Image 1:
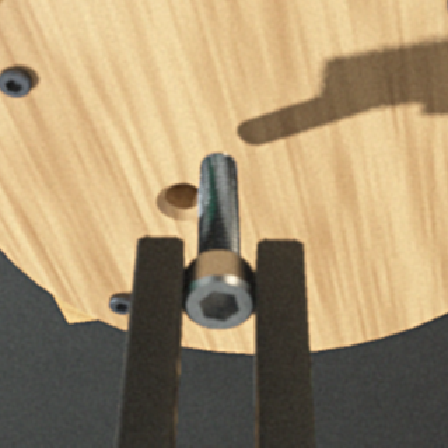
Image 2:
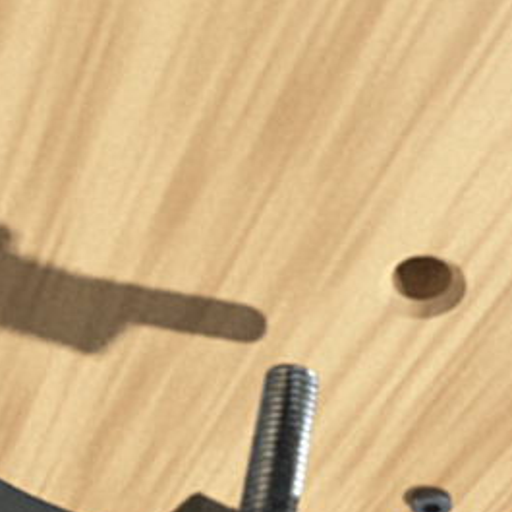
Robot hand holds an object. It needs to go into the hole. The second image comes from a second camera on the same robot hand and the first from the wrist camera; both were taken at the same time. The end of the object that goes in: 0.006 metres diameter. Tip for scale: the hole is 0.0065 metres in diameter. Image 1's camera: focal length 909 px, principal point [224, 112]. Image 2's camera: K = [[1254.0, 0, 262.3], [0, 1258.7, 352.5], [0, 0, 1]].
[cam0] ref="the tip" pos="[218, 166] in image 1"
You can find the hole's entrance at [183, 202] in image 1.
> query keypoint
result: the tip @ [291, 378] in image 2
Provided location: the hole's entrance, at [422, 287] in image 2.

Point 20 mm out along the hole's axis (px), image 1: [177, 299]
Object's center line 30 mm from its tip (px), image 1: [219, 305]
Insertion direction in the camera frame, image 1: [0.01, -0.66, 0.75]
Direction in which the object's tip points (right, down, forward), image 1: [-0.01, -0.52, 0.85]
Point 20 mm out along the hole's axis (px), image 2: [430, 433]
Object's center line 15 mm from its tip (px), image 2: [269, 499]
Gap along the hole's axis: 6.0 mm
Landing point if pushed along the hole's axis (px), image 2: [293, 338]
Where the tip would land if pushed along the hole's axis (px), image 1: [219, 139]

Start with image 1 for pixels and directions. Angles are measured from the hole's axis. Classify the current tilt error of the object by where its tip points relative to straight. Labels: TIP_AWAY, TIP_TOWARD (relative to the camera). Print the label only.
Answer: TIP_AWAY

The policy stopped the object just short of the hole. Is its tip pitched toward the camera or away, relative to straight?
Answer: Its tip is pitched away from the camera.

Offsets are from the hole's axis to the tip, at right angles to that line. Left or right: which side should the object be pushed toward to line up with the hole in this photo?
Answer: left

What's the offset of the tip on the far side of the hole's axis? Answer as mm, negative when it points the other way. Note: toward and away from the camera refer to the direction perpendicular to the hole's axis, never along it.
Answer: -14.6

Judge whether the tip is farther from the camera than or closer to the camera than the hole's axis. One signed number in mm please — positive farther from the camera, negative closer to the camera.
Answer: -14.6

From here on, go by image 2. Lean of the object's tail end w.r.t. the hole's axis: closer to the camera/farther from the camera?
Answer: Farther

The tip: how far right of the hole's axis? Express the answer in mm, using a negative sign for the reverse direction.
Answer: -13.7

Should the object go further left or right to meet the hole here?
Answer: right
